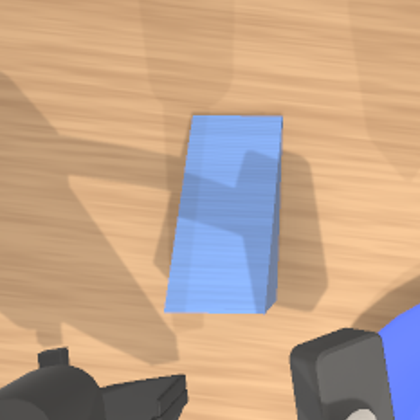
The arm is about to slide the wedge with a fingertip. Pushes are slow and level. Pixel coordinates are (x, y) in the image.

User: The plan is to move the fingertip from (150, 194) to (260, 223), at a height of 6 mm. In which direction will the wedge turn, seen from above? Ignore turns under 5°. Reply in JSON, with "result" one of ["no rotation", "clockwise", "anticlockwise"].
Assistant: {"result": "clockwise"}
